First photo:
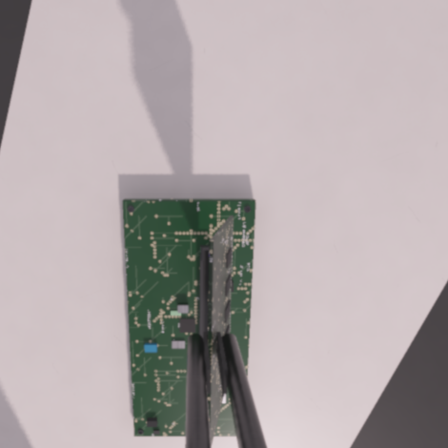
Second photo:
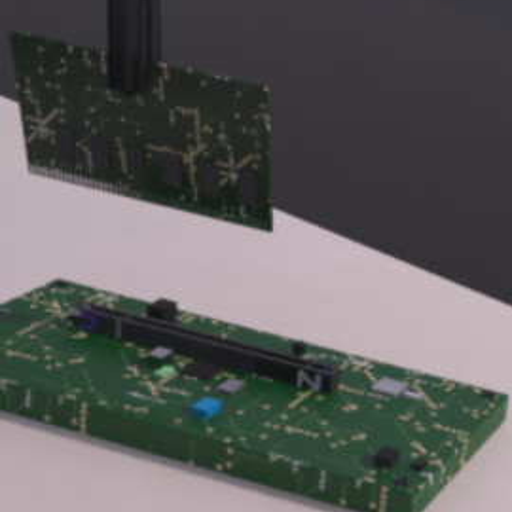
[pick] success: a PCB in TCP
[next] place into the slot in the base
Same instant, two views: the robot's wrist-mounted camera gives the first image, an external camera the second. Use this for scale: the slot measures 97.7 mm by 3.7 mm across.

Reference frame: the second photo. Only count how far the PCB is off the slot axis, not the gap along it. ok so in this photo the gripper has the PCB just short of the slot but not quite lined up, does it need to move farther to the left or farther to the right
farther to the right
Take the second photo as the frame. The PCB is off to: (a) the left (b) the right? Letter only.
a
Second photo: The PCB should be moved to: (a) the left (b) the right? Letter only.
b
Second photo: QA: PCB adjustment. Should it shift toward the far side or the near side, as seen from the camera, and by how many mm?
Near side, 25 mm
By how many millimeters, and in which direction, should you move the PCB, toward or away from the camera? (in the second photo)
25 mm toward the camera
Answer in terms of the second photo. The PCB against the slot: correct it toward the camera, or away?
toward the camera
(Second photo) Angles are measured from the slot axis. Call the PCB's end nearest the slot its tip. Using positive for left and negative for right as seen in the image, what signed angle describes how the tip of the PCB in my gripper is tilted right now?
-7°
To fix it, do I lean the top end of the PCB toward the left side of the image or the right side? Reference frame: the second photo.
Right side
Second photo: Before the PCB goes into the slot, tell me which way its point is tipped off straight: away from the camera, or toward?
Away
